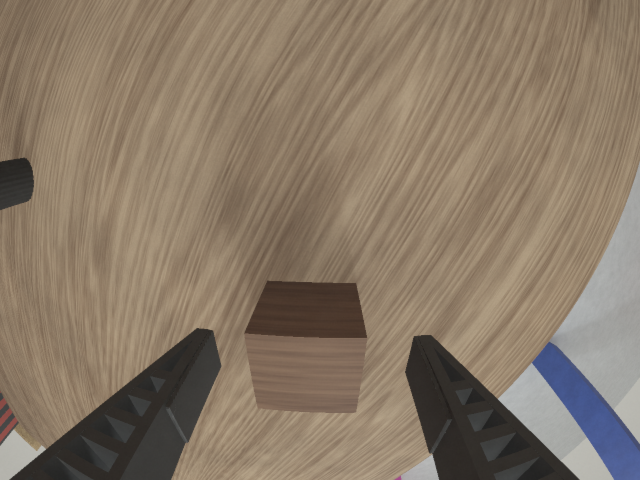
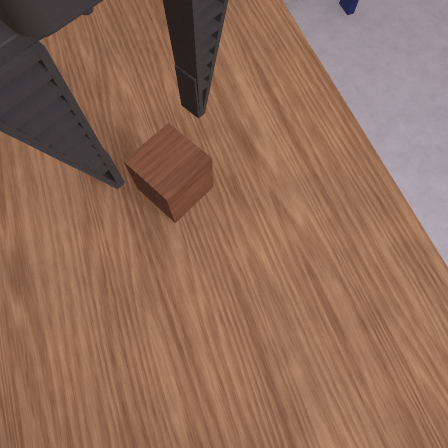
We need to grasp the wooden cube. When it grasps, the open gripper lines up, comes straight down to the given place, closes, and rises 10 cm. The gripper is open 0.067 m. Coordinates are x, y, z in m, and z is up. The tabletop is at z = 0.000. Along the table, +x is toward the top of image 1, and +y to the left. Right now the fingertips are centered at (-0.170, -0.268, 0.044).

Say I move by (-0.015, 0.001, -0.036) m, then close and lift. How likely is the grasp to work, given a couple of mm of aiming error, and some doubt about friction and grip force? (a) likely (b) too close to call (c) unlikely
a

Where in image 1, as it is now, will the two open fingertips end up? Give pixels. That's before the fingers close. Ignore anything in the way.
(244, 325) and (383, 329)

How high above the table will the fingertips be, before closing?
0.008 m
